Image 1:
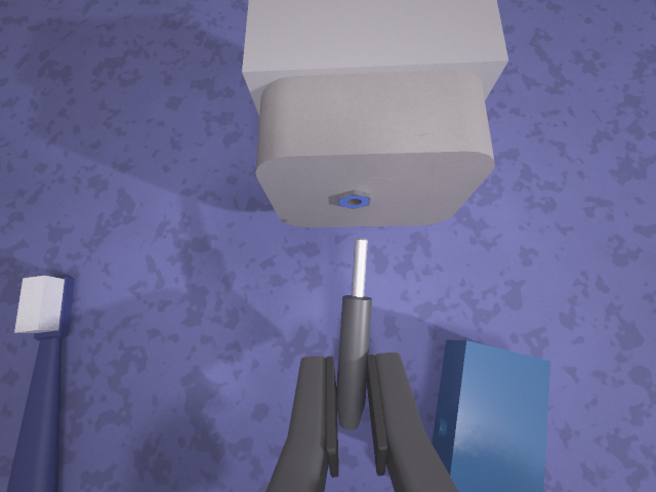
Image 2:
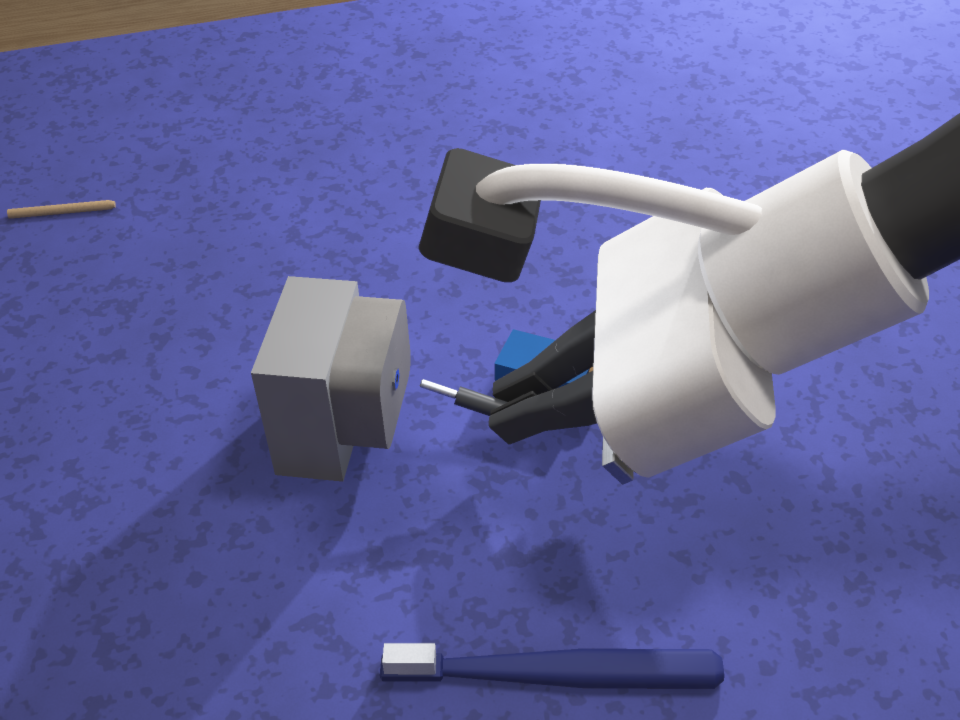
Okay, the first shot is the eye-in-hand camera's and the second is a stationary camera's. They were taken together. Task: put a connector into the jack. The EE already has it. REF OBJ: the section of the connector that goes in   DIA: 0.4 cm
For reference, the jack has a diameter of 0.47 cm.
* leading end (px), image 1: (361, 238)
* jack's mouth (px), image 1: (354, 201)
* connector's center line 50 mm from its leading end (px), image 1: (350, 403)
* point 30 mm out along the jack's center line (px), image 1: (356, 302)
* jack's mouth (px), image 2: (397, 379)
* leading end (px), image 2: (420, 382)
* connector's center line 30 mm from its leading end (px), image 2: (481, 403)
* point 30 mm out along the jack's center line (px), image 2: (460, 384)
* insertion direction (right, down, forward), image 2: [-0.99, -0.08, 0.12]
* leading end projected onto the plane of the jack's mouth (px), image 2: (398, 381)
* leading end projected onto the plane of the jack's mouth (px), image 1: (360, 206)
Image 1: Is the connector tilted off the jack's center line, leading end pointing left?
no
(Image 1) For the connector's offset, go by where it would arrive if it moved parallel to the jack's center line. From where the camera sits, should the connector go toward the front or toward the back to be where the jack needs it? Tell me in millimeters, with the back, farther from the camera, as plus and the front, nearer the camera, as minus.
-3.6 mm
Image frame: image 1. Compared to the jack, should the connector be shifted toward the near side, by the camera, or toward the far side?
Toward the near side, 3.6 mm.
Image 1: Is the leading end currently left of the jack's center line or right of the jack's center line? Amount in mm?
right, 1.9 mm
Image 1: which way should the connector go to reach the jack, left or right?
left
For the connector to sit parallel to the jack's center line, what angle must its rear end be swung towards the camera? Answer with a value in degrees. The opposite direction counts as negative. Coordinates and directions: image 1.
15
